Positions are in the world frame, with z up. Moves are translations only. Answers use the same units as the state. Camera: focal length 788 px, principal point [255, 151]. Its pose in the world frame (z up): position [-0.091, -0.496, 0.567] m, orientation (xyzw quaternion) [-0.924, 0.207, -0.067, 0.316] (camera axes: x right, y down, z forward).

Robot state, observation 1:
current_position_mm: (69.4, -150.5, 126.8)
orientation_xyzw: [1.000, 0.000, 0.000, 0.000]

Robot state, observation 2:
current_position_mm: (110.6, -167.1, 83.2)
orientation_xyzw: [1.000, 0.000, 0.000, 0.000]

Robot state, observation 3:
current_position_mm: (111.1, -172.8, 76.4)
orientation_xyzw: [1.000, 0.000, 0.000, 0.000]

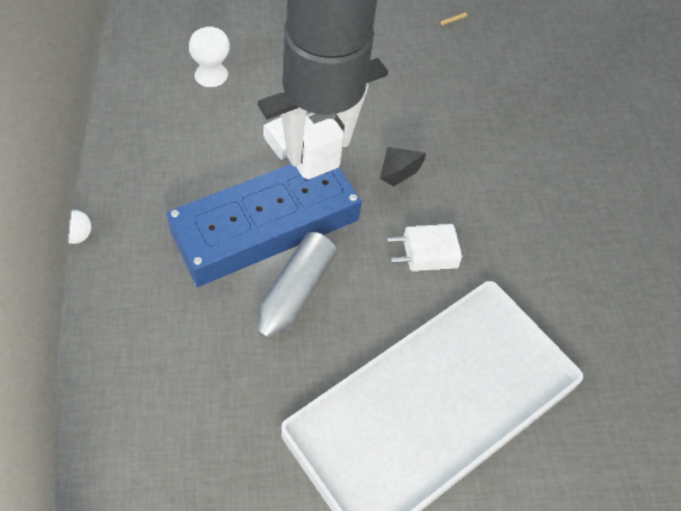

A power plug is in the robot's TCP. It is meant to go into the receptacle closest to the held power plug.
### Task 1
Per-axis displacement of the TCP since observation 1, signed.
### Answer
(41.7, -22.3, -50.4)
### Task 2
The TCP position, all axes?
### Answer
(111.1, -172.8, 76.4)
